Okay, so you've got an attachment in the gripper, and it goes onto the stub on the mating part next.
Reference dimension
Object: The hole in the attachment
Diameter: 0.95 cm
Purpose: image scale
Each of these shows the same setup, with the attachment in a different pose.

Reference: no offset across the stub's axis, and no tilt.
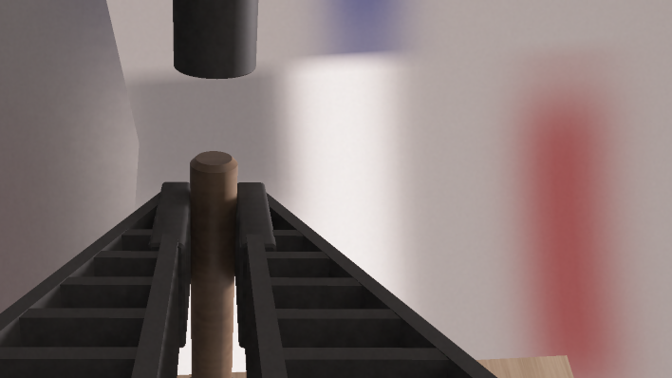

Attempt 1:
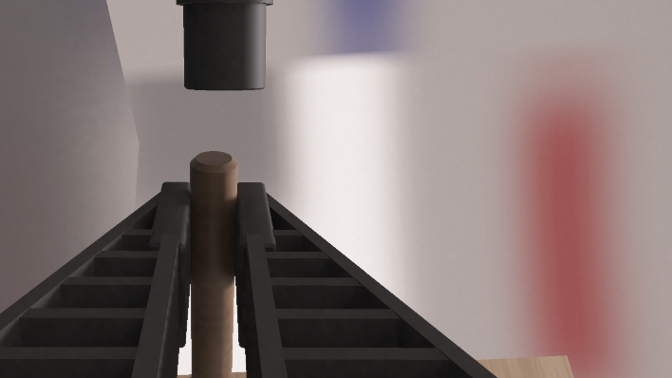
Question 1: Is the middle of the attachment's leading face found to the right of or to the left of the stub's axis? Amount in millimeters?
1.9 mm right
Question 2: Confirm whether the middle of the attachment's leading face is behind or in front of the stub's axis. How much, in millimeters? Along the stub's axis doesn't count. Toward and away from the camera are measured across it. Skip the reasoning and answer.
0.1 mm behind
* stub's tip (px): (213, 158)
